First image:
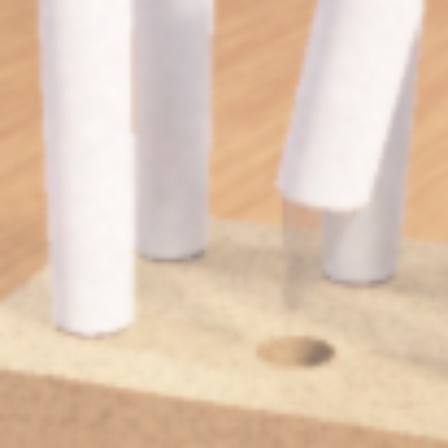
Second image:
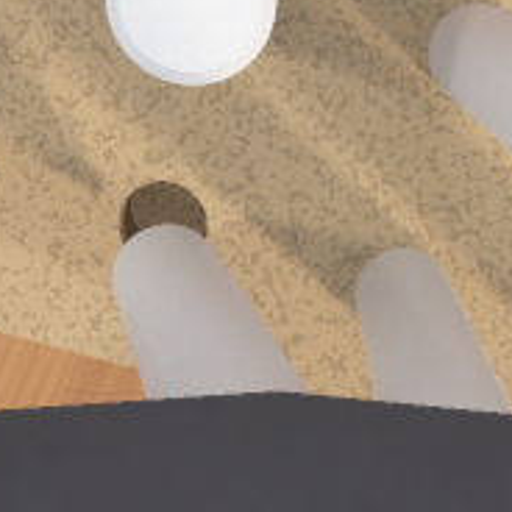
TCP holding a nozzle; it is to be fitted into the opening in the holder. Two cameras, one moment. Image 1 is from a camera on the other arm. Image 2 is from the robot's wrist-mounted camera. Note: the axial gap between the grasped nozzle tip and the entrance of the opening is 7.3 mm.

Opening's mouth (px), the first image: (295, 351)
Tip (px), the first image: (293, 308)
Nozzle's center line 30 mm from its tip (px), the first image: (346, 93)
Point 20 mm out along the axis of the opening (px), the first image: (303, 216)
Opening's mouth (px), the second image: (163, 225)
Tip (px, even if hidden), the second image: (153, 248)
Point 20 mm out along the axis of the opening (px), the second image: (149, 256)
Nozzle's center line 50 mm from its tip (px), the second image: (204, 356)
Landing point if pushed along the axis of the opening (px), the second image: (158, 237)
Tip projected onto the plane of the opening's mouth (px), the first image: (290, 356)
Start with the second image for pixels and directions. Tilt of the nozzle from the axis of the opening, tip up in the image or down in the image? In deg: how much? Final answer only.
Up, 1°
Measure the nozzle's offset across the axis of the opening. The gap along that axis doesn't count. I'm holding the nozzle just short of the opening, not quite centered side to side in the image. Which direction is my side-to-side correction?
Rightward.
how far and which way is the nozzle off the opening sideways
0.7 mm left
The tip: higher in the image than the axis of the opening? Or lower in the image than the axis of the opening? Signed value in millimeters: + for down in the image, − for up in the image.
1.5
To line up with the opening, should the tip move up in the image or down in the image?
Up
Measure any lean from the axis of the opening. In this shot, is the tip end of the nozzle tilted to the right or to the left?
It's tilted to the left.
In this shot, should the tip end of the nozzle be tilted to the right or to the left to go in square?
It should be tilted to the right.
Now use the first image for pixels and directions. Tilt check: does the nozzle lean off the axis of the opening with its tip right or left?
Left
